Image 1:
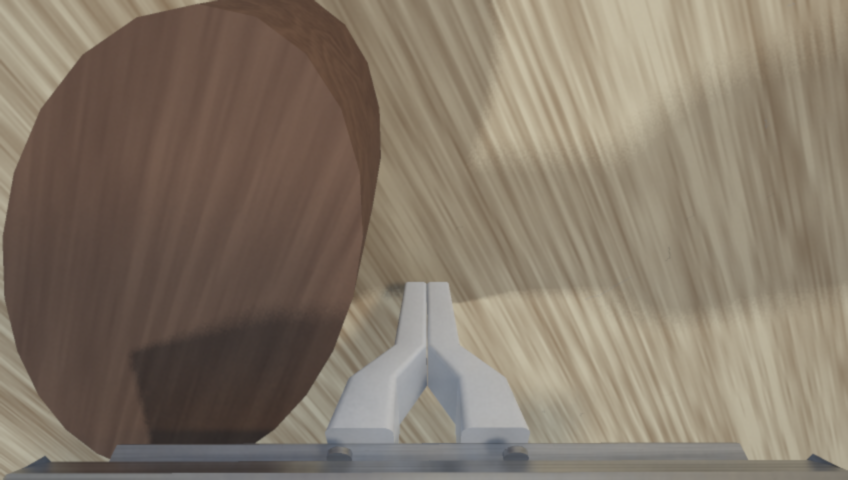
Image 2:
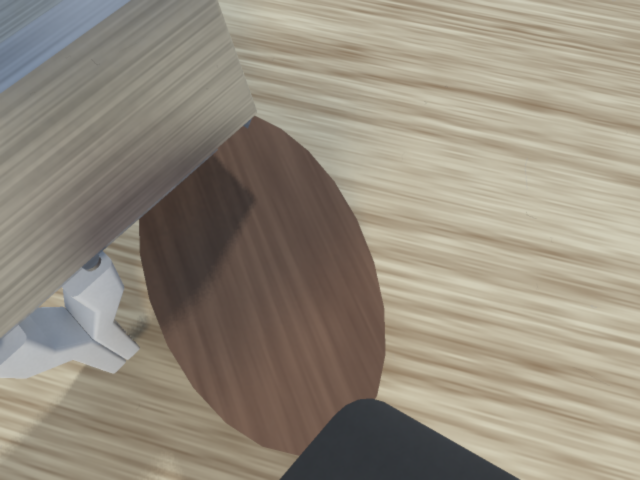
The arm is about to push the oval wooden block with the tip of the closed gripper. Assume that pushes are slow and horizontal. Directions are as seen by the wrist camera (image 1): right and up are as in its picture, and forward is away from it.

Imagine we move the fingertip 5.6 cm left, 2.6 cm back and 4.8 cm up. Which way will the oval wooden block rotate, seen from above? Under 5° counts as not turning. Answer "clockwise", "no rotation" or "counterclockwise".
counterclockwise

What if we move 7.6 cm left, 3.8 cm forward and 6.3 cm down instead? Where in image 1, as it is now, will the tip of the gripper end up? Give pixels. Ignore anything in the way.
(215, 467)

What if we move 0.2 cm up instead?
(426, 297)

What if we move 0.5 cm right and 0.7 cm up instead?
(444, 280)

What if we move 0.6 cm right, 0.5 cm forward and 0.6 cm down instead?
(446, 325)

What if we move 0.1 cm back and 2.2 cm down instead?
(426, 384)
